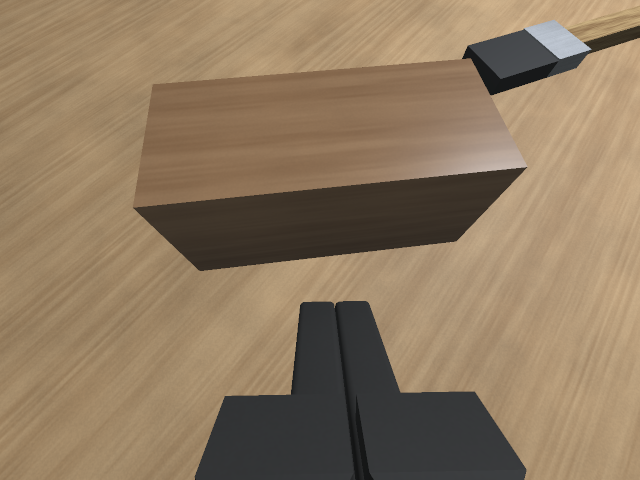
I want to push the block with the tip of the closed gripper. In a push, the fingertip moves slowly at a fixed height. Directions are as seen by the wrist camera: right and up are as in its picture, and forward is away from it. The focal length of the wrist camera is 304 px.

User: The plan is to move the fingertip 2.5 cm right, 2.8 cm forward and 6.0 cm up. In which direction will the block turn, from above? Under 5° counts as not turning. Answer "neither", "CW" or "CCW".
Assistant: CCW
